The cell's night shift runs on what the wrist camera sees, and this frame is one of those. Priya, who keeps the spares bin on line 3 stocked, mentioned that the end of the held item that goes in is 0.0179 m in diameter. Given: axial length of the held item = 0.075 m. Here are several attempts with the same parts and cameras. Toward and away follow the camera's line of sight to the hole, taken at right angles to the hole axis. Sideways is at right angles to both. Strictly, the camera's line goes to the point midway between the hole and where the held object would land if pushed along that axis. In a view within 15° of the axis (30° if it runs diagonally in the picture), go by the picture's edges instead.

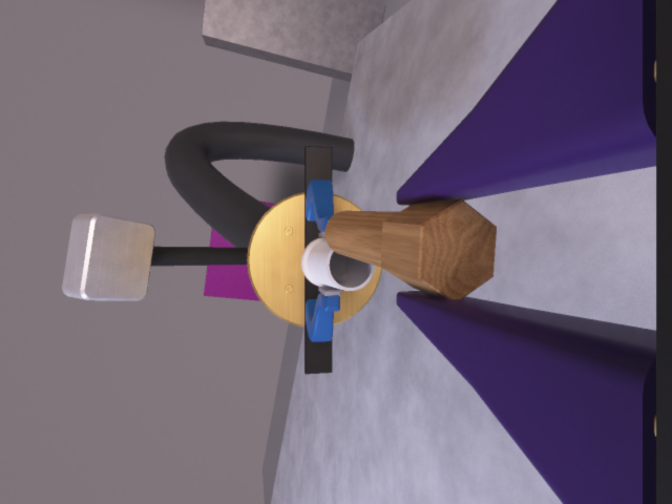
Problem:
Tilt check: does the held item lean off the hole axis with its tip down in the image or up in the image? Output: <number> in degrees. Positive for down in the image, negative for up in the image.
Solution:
-6
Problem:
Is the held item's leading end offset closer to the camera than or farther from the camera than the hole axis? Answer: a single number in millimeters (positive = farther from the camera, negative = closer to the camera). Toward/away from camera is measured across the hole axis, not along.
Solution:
-3.5
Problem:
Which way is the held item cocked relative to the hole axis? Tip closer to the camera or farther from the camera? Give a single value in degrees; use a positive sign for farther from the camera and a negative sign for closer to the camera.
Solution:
0
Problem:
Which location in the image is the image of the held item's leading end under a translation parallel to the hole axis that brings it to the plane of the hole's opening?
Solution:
[343, 232]
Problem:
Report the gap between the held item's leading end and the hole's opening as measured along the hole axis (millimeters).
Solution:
1.1 mm

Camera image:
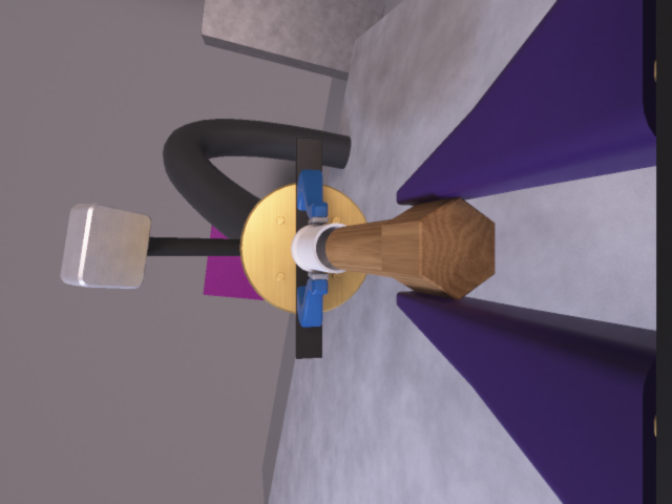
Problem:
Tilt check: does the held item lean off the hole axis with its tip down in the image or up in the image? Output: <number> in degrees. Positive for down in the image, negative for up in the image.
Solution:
0
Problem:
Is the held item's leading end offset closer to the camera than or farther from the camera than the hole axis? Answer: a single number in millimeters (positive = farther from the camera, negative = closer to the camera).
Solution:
0.0
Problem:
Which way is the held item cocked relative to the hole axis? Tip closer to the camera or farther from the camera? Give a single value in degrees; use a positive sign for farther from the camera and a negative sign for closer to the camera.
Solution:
0
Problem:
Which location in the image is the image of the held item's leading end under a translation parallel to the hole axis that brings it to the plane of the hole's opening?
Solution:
[337, 248]
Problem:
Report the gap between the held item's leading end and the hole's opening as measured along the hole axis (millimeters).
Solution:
9.2 mm

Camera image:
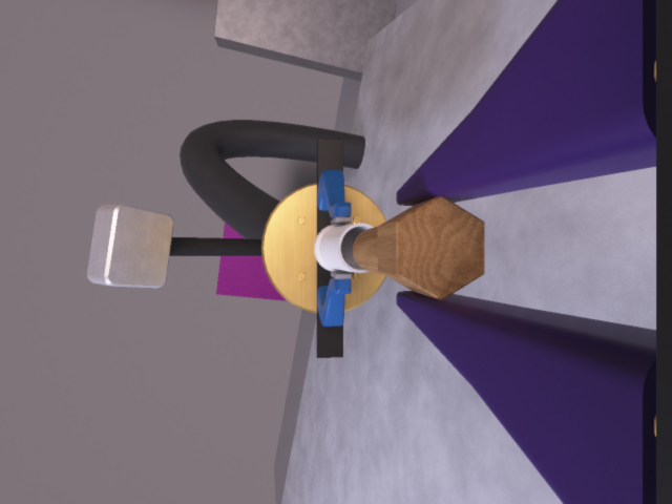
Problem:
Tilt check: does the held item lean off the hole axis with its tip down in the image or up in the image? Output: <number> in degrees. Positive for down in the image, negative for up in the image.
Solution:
1
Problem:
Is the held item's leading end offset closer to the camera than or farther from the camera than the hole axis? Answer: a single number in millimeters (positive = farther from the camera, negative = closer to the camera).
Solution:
2.2
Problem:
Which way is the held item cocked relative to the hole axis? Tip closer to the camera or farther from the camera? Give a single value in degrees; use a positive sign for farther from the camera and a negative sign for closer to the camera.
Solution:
11
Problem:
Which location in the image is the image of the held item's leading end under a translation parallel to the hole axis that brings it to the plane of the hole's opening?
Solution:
[366, 249]
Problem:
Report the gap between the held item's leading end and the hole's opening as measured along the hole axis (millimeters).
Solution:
7.5 mm

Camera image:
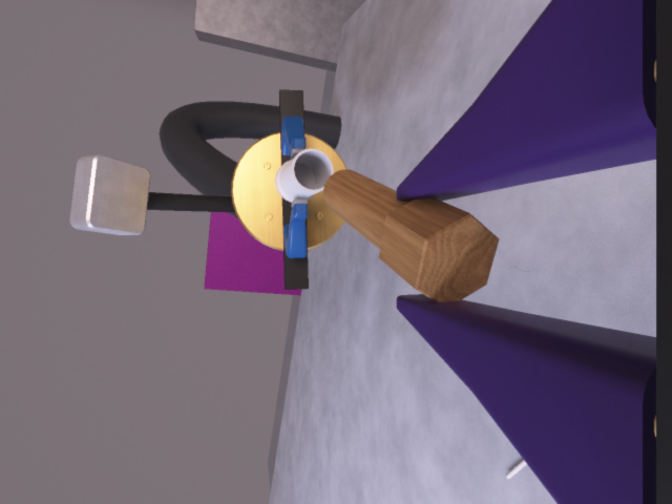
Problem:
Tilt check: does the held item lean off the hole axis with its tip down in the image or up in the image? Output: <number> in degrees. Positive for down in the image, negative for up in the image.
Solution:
-19
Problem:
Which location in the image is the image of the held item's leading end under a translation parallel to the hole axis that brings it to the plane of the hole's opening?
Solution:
[314, 202]
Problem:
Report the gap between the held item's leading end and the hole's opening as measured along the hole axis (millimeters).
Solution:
40.2 mm

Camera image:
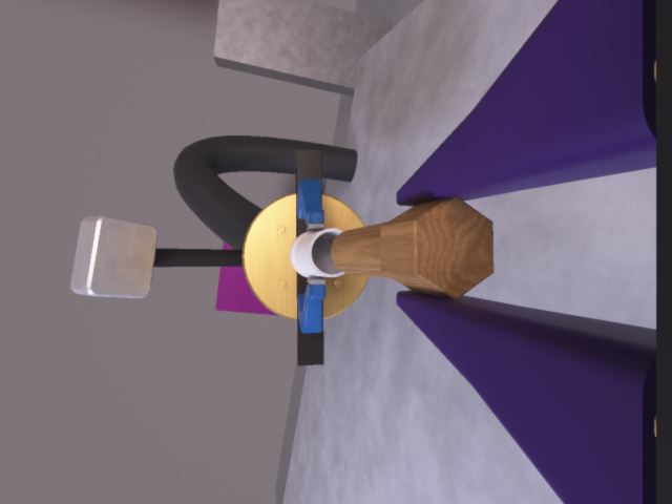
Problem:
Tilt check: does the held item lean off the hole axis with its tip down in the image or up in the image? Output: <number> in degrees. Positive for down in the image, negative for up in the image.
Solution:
-1
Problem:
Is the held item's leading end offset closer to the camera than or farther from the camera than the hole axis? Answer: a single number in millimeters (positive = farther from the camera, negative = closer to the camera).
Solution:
3.5
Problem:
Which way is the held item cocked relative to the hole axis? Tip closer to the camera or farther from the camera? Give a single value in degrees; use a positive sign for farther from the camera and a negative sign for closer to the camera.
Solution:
1
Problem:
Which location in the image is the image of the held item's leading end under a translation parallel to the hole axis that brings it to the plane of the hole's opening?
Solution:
[339, 252]
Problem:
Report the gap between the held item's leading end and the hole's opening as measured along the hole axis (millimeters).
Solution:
13.7 mm

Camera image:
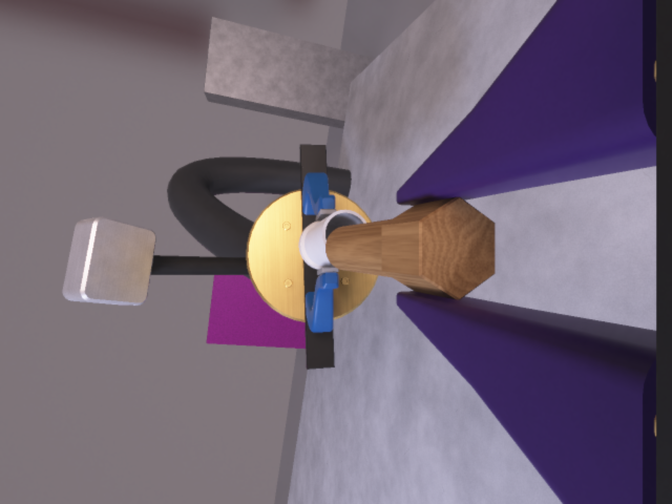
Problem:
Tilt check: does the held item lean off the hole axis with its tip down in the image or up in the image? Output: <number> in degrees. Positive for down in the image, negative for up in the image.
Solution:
-7
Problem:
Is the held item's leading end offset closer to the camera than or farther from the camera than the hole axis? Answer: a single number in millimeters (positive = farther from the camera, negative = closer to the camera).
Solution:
-4.4
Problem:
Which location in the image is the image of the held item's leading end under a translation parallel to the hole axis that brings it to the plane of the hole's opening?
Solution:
[342, 249]
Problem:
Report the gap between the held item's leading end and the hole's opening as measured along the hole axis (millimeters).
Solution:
3.0 mm

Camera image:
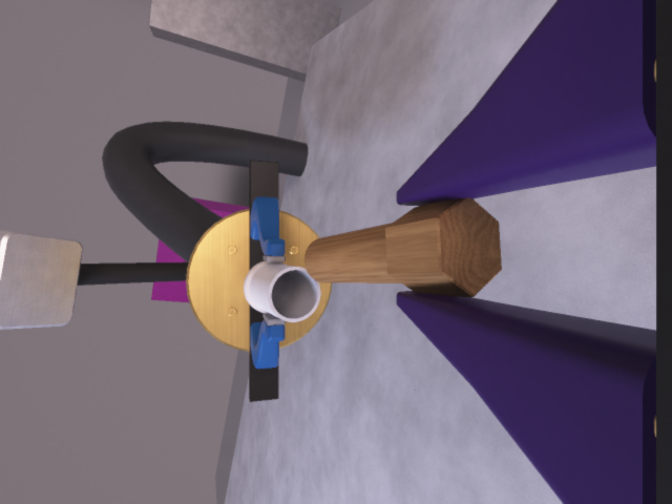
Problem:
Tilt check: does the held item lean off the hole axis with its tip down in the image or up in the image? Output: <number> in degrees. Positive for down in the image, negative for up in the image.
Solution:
5
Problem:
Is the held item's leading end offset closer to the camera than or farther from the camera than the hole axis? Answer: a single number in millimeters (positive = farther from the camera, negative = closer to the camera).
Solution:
8.1
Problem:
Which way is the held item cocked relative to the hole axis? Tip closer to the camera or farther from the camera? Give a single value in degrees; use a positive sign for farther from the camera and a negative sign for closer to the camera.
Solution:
-3
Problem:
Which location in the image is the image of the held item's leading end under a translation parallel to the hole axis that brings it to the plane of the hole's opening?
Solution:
[320, 260]
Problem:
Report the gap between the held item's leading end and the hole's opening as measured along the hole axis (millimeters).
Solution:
1.5 mm

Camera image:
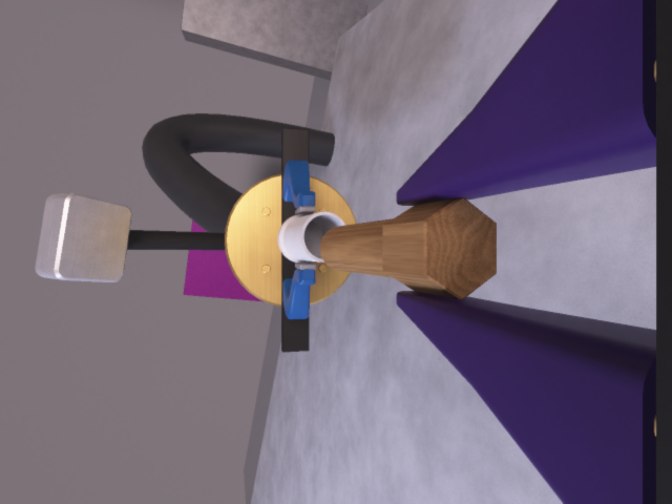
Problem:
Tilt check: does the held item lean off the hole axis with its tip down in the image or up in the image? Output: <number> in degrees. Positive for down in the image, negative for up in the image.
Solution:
0
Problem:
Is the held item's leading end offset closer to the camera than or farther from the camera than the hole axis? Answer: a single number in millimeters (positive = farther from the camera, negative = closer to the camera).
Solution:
2.2
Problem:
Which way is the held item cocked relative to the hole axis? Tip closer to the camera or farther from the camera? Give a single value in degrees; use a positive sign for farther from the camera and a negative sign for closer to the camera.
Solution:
0
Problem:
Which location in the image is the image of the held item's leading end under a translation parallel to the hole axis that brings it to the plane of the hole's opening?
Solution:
[330, 248]
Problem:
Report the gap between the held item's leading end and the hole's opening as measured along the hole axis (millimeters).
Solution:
9.3 mm
